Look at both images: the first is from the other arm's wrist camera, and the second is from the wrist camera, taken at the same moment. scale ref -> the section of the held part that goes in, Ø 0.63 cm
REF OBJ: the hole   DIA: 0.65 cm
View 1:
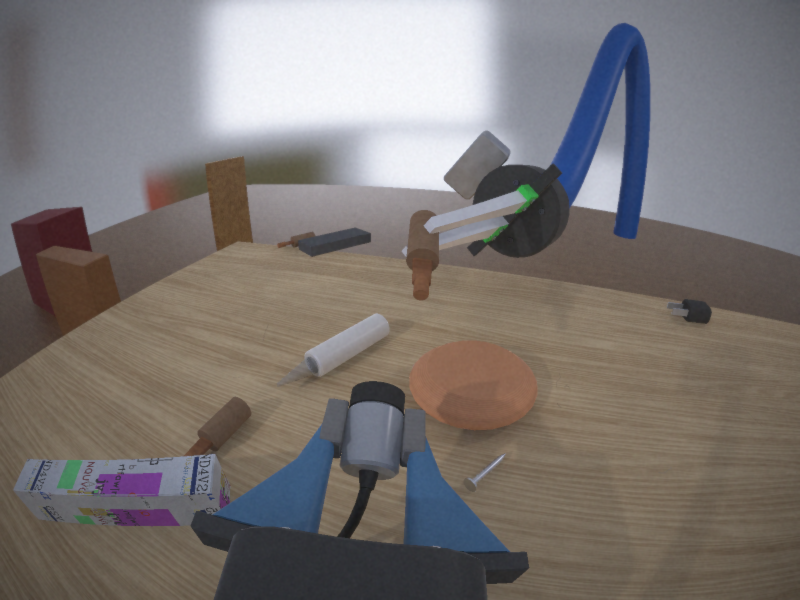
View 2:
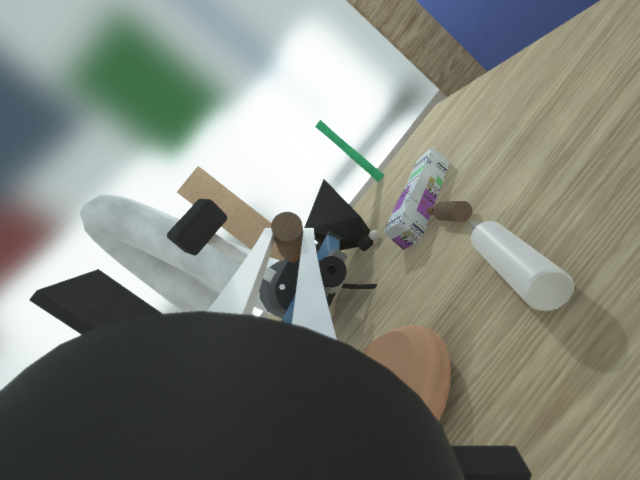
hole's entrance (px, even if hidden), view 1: (378, 394)
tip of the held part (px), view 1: (420, 295)
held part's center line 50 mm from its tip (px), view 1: (424, 222)
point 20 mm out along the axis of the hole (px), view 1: (383, 352)
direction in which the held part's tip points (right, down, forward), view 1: [-0.08, 0.72, -0.68]
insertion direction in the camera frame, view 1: [-0.08, 0.72, -0.68]
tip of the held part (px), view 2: (293, 257)
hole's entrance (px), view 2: (331, 270)
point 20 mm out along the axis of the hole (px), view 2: (333, 262)
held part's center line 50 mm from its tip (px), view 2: (287, 226)
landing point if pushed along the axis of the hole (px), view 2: (296, 271)
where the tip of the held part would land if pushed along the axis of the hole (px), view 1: (416, 369)
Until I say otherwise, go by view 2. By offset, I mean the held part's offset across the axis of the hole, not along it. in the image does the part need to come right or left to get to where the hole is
right
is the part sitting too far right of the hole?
no
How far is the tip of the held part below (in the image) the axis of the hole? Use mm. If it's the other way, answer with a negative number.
1
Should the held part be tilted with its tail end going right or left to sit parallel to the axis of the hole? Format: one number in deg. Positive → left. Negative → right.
0
